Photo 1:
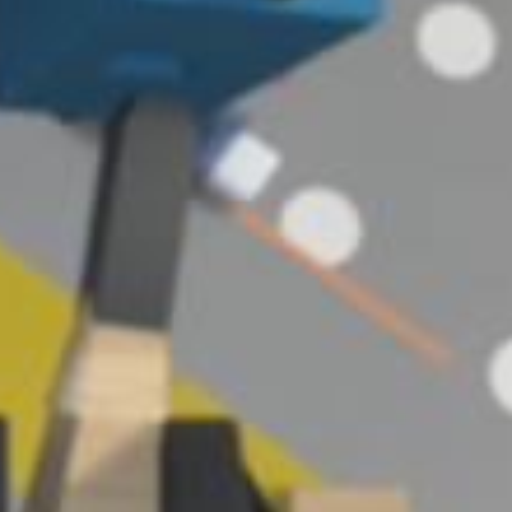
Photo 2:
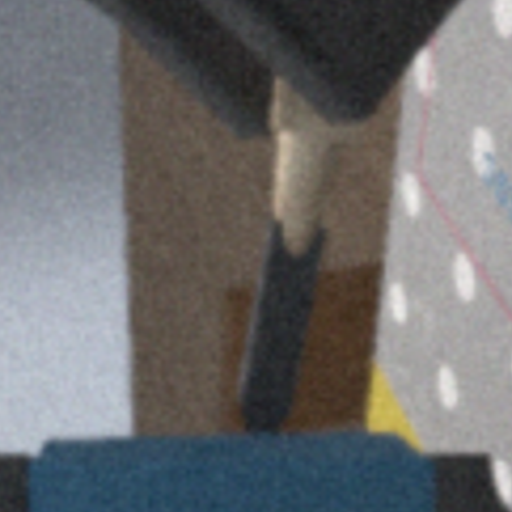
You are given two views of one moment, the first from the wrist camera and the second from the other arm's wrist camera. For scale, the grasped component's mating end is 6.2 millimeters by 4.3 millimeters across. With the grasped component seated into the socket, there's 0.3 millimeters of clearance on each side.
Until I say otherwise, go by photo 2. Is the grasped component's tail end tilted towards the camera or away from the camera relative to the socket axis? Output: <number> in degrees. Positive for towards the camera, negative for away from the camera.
4
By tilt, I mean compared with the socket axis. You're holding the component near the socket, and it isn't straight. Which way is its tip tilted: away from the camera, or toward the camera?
away
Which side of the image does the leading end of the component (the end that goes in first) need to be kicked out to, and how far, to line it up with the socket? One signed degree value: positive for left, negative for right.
-11°
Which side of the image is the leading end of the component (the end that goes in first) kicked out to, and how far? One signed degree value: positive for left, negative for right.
11°
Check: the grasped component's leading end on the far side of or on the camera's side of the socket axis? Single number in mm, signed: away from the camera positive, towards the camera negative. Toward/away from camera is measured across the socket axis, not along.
1.9
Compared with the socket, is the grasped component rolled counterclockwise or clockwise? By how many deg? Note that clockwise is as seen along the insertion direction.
1° clockwise
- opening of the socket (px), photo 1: (152, 67)
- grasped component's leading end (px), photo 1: (156, 100)
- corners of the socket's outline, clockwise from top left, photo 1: (97, 72), (122, 54), (209, 63), (181, 80)
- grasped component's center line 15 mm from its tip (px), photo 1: (125, 295)
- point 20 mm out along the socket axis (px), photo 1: (148, 335)
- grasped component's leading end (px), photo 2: (259, 428)
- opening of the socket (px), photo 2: (222, 449)
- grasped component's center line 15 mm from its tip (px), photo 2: (292, 251)
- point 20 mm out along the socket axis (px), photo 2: (219, 206)
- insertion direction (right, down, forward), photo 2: [0.03, 0.99, 0.15]
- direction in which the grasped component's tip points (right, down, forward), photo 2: [-0.15, 0.96, 0.23]
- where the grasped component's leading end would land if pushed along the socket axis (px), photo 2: (259, 446)
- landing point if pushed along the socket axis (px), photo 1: (157, 80)
